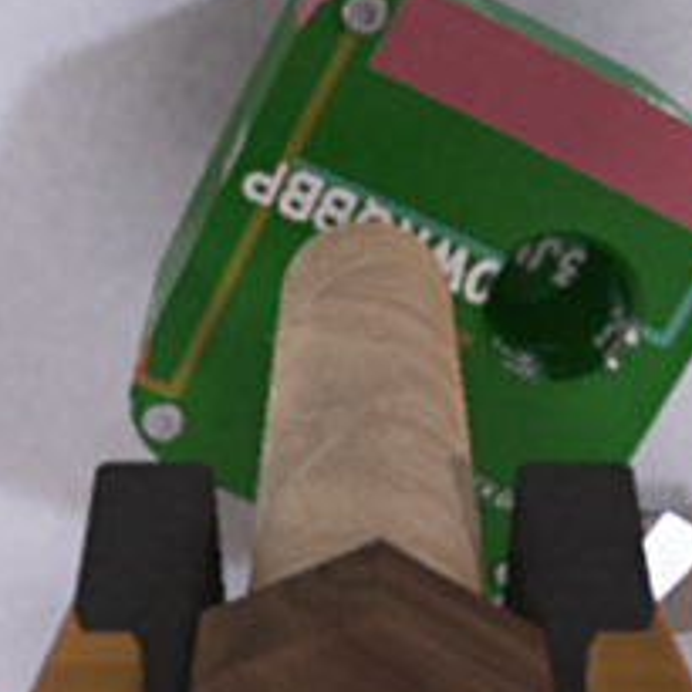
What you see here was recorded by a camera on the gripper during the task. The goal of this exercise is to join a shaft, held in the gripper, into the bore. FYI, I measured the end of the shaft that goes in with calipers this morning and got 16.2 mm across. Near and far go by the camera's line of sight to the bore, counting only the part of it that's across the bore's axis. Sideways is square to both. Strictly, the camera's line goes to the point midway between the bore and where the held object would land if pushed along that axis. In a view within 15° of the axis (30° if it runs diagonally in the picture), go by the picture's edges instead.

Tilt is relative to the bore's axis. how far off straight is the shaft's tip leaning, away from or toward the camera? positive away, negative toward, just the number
-2.9°
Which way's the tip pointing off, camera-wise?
Toward the camera.
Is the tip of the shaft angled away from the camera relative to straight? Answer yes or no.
no
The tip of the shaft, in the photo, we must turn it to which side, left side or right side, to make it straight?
left
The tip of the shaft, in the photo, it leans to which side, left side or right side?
right
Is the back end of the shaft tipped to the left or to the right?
left
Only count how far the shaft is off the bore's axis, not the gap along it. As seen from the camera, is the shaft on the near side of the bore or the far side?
near
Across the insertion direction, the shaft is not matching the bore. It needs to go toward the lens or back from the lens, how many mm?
Back from the lens, 17.8 mm.
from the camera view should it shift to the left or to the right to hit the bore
to the right
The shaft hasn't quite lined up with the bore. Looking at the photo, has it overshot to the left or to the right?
It has overshot to the left.
